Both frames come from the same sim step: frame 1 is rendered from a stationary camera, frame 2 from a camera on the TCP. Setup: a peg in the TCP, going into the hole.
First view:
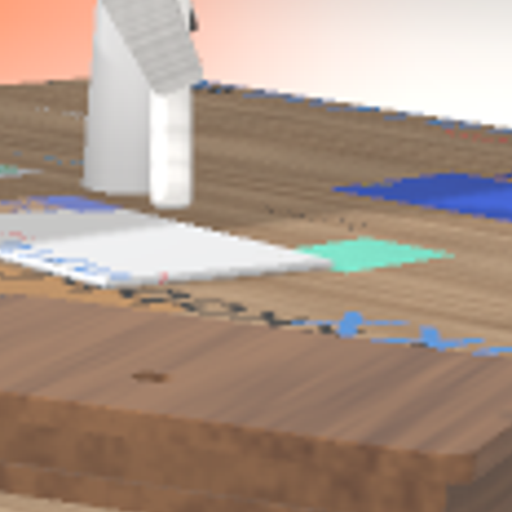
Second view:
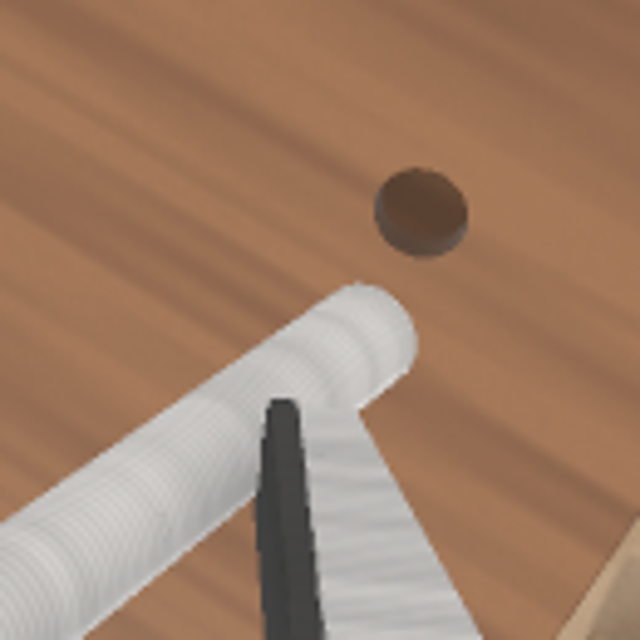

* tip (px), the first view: x=171, y=206
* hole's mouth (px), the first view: x=152, y=377
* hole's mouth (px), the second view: x=420, y=213

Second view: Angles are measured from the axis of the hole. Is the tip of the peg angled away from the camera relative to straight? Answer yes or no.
no

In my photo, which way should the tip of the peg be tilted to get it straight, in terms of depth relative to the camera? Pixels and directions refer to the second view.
Away from the camera

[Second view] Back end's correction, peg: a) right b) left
a

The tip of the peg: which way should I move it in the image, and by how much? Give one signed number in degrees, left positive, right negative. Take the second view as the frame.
16.7°
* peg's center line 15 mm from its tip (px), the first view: x=171, y=116
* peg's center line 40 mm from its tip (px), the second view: x=13, y=600
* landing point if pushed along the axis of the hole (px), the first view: x=160, y=377
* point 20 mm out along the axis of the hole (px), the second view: x=389, y=301
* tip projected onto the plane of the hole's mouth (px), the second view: x=421, y=197
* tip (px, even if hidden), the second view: x=374, y=329
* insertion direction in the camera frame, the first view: [-0.05, 0.98, 0.17]
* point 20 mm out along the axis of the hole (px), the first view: x=159, y=258
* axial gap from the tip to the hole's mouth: 28.7 mm
